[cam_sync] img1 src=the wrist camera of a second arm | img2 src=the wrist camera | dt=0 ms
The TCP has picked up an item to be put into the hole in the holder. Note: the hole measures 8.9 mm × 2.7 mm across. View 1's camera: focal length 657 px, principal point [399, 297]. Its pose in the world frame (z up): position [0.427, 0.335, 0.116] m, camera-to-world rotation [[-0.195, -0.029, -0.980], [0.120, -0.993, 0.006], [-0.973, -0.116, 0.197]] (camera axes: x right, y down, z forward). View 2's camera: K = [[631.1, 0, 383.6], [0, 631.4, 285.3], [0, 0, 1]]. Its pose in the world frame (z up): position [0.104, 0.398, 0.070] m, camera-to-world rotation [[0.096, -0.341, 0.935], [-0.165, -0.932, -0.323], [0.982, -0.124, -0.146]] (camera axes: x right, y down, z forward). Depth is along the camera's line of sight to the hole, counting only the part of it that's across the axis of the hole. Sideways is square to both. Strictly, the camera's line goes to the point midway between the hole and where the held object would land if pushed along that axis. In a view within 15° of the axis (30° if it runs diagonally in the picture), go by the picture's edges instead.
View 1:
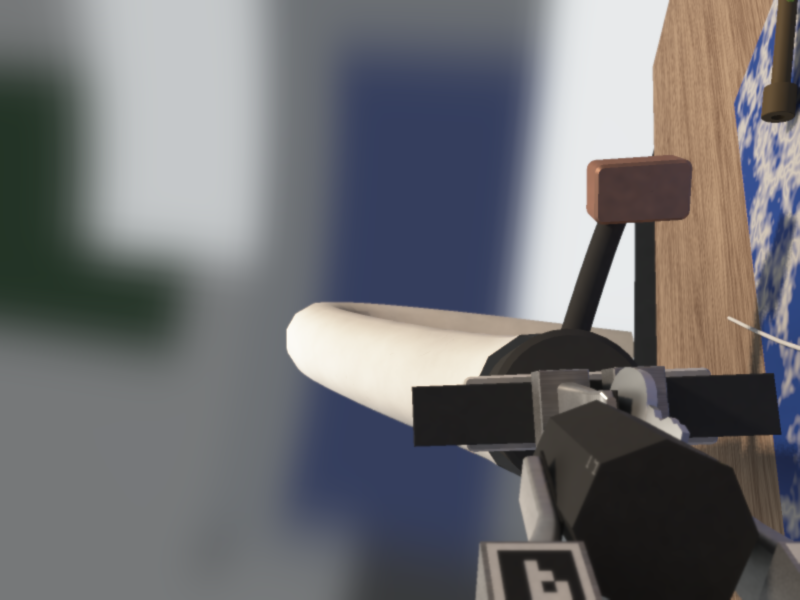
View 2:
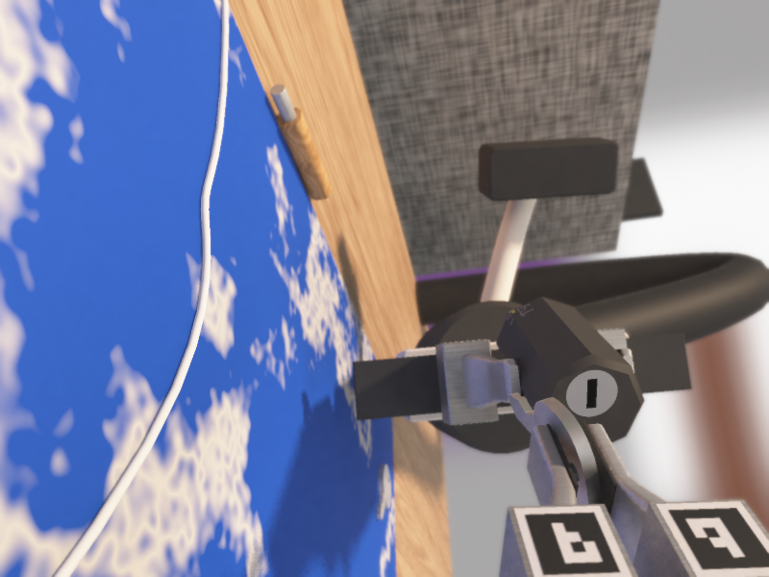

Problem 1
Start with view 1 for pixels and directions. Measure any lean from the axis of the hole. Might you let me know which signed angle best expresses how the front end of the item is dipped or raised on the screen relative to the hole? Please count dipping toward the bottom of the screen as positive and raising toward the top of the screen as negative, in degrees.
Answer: +4°
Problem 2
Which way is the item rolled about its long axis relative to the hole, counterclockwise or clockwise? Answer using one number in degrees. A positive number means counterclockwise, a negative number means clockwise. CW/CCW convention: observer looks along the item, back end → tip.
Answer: 10
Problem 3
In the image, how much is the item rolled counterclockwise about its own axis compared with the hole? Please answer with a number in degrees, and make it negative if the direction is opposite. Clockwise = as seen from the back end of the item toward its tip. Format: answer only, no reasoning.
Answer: 10
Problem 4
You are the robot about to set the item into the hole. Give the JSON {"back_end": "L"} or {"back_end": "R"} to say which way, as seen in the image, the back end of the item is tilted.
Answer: {"back_end": "L"}
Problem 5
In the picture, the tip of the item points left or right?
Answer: right
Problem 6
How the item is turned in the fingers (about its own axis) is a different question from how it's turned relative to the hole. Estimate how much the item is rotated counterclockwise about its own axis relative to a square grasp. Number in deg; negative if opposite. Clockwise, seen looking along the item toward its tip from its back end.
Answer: 14
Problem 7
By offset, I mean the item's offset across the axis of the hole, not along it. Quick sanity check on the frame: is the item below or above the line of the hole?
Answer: Above
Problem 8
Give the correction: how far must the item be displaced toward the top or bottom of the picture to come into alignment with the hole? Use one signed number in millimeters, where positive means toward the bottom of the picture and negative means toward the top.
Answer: +1.3 mm
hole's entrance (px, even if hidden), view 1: [594, 443]
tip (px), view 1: [685, 437]
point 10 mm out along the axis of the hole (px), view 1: [584, 435]
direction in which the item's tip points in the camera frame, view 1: [0.10, 0.06, -0.99]
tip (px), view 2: [512, 398]
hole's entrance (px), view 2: [591, 393]
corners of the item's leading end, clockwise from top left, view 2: [508, 395], [515, 392], [517, 400], [510, 403]
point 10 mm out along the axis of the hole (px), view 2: [606, 412]
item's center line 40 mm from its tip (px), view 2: [587, 476]
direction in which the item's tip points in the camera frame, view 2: [-0.19, -0.24, 0.95]
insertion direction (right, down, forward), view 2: [-0.06, -0.32, 0.95]
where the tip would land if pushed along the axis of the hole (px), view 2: [511, 395]
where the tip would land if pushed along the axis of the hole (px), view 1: [687, 438]
